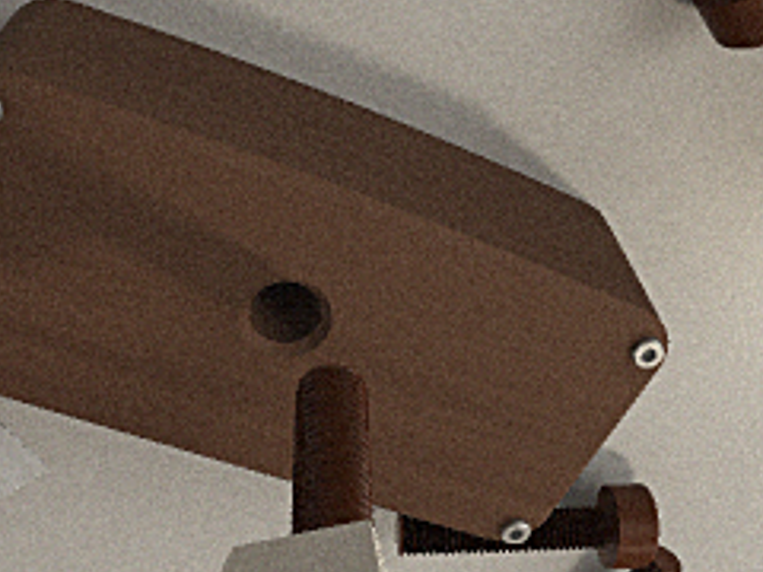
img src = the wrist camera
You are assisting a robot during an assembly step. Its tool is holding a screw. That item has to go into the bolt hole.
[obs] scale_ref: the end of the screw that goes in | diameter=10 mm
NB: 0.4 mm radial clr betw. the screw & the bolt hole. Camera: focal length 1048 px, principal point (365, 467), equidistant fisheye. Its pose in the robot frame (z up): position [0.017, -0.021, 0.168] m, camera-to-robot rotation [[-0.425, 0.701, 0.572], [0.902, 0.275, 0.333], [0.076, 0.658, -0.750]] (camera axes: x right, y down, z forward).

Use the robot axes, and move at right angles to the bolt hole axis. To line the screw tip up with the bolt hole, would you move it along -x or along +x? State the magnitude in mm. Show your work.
Move right ≈ -6.0 mm, along [-0.44, 0.90, 0.00]
Move to the far side ≈ -2.5 mm, along [0.90, 0.44, 0.00]
x: -6.0 × -0.44 + -2.5 × 0.9 = 0.4 mm
So: 0.4 mm +x

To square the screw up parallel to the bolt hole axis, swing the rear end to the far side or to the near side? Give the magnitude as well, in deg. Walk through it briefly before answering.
Tip at (331, 390)
20 mm back along its center line: (332, 492)
If it were straight, that would be at (340, 488)
The difference has a component of 3.6 px to the far side
At about 5.99 px/mm, that's 3.6 / 5.99 = 0.6 mm
Its rear end leans asin(0.6 / 20) = 2° that way, so its tip points to the near side
So: 2° to the near side

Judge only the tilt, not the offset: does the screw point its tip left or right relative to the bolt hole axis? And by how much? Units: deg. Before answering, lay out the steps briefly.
Tip at (331, 390)
20 mm back along its center line: (332, 492)
If it were straight, that would be at (340, 488)
The difference has a component of 8.0 px left
At about 8.12 px/mm, that's 8.0 / 8.12 = 1.0 mm
Its rear end leans asin(1.0 / 20) = 3° that way, so its tip points right
So: 3° right

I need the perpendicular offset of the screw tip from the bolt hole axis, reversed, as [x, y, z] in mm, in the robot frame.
[0.4, -6.5, 0.0]

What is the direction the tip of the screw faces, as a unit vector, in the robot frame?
[-0.05, 0.03, -1.00]

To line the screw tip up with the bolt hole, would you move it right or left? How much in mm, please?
6.0 mm left

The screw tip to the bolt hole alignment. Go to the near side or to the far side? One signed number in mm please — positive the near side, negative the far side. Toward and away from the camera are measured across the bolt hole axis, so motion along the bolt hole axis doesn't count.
2.5

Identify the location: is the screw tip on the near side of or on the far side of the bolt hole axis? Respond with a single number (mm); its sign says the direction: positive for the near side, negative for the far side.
-2.5

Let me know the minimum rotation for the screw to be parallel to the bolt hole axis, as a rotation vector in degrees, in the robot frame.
[-2, -3, 0]

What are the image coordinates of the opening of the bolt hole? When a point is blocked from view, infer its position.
(285, 318)

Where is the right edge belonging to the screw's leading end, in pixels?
(366, 389)

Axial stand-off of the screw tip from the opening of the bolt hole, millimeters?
14.9 mm

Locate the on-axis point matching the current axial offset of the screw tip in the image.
(286, 378)

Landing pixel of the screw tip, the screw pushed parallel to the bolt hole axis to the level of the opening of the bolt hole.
(326, 330)
